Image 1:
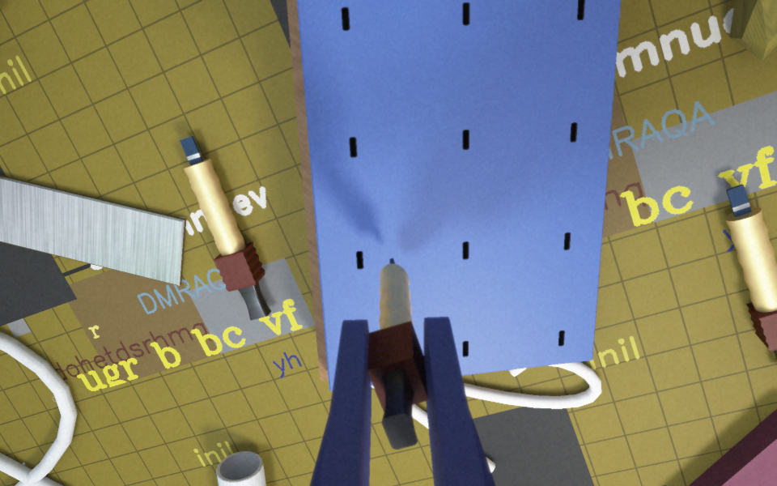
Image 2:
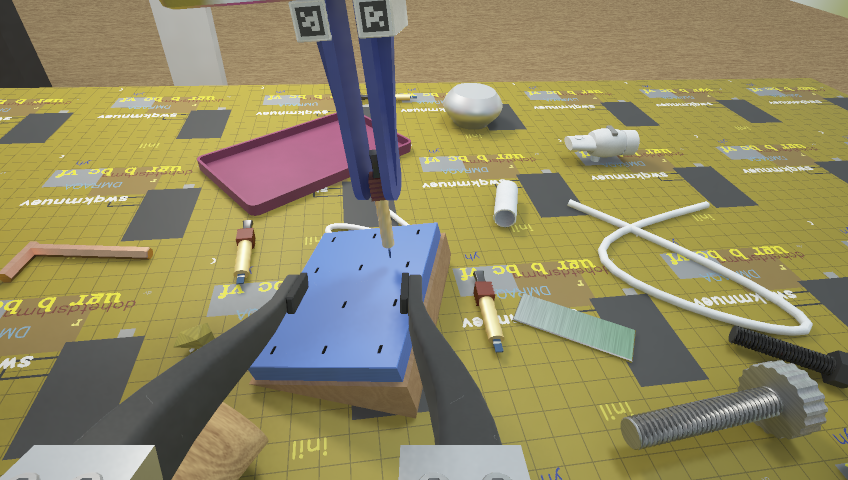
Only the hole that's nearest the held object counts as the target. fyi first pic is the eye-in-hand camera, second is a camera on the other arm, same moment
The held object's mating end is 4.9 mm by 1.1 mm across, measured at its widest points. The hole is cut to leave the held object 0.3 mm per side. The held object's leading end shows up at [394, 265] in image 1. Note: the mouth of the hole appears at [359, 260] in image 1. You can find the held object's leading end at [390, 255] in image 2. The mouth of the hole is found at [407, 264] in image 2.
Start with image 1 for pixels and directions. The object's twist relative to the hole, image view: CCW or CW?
CCW

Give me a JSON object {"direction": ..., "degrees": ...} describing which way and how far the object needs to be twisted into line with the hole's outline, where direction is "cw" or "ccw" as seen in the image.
{"direction": "cw", "degrees": 16}

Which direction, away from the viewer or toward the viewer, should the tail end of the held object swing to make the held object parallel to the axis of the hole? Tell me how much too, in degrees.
Toward, 1°

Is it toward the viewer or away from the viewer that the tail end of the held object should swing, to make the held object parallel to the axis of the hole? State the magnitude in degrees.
Toward, 1°

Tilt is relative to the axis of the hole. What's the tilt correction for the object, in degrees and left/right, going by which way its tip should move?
9° left

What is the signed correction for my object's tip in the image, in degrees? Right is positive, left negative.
-9°

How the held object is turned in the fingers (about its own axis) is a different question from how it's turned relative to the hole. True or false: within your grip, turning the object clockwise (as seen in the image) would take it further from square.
False

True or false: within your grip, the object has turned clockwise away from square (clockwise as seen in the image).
False

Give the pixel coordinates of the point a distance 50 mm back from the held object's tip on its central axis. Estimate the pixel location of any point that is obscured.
[397, 368]

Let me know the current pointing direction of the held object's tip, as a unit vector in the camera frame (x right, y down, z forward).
[-0.01, -0.39, 0.92]

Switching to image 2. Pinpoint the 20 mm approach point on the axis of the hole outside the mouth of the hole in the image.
[399, 239]

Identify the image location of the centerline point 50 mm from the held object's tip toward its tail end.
[378, 184]

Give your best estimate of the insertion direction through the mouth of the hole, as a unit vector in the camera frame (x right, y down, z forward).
[0.24, 0.78, 0.57]

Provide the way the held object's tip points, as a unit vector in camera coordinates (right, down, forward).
[0.10, 0.82, 0.56]

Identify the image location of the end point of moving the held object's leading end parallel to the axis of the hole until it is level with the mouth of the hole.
[393, 265]

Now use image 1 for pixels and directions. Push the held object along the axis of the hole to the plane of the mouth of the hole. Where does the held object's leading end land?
[389, 255]

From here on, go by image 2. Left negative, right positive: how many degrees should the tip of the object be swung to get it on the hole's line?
9°

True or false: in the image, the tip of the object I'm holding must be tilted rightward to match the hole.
True
